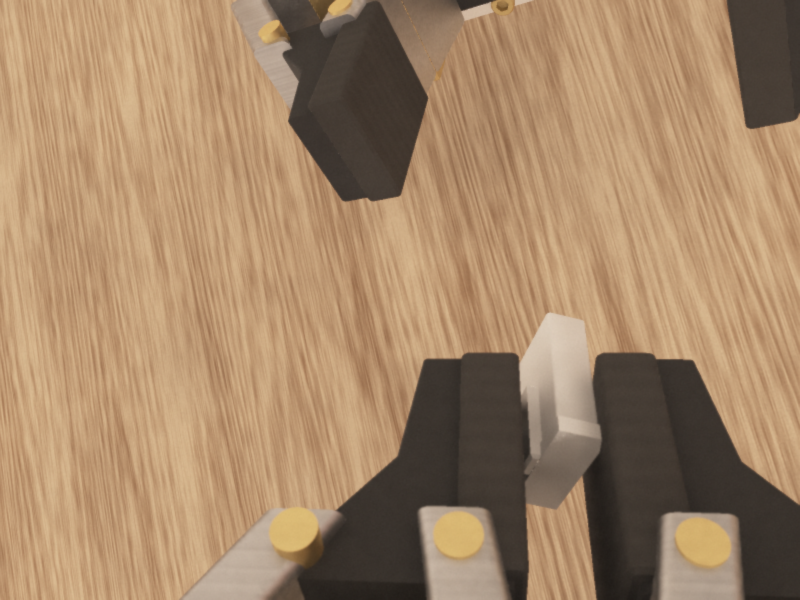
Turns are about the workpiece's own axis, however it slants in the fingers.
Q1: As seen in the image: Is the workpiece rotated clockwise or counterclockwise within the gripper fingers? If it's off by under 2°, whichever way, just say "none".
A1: clockwise
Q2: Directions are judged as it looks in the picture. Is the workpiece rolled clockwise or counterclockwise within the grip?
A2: clockwise
